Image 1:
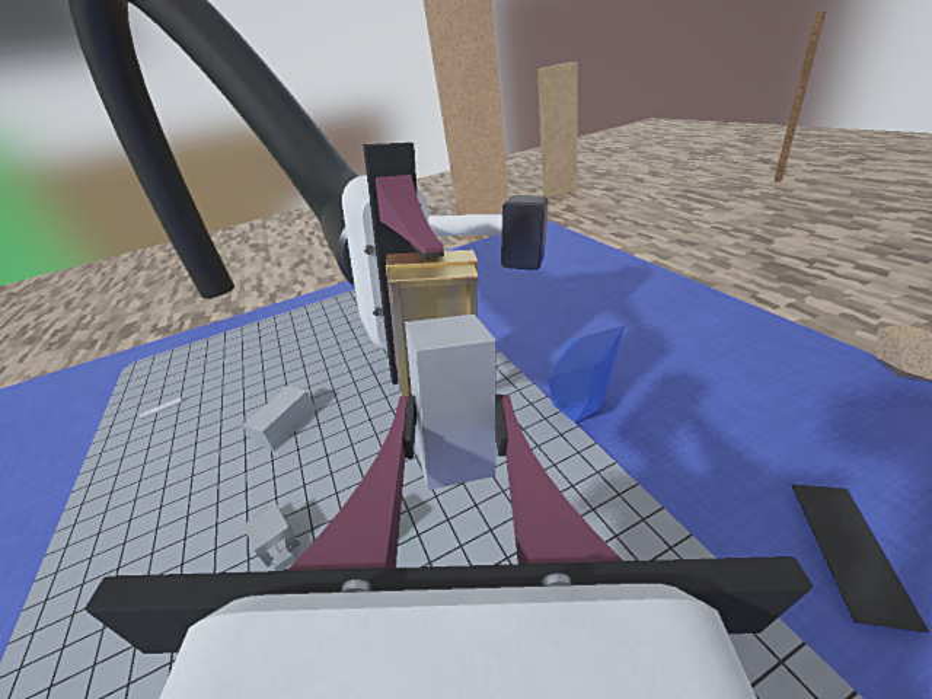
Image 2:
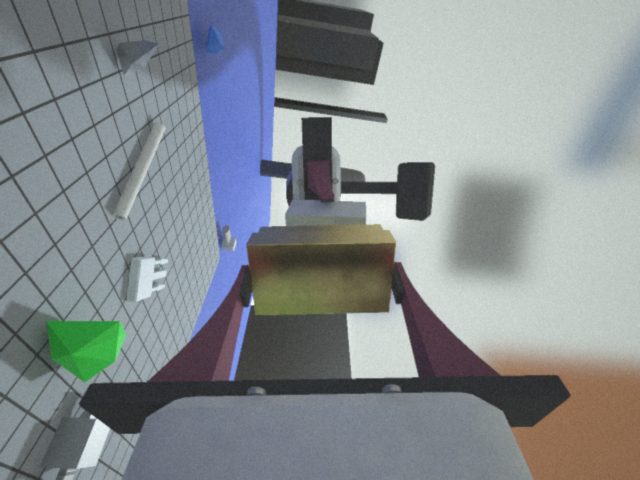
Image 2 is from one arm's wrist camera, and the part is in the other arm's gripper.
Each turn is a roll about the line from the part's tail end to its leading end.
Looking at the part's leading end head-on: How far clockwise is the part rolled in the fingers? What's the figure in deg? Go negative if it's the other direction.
2

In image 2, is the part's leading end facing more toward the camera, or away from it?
toward

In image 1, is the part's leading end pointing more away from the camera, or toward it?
away
